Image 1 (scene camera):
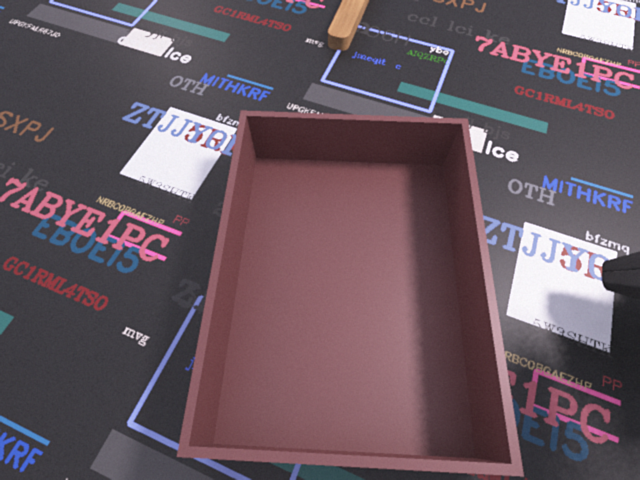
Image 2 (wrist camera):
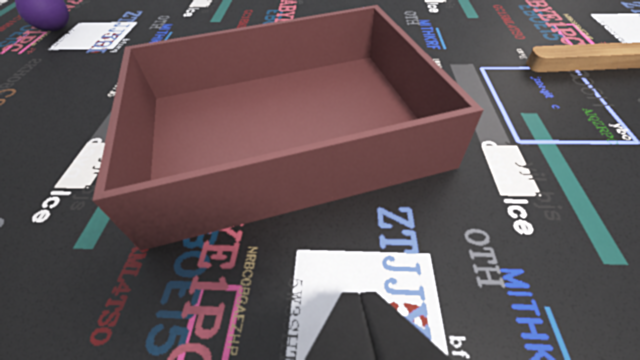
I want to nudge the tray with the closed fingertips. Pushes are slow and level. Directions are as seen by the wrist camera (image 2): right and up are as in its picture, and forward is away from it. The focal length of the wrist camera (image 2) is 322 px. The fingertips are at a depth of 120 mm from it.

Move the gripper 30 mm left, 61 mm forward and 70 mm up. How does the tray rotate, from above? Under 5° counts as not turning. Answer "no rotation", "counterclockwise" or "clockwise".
no rotation

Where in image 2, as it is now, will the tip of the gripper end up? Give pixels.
(292, 135)

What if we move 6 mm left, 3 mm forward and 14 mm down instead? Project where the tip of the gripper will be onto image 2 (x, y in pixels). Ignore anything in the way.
(342, 334)

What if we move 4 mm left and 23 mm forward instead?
(343, 282)

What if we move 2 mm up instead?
(360, 296)

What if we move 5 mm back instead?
(360, 306)

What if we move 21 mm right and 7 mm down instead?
(416, 319)

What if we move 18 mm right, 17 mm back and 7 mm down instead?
(422, 344)
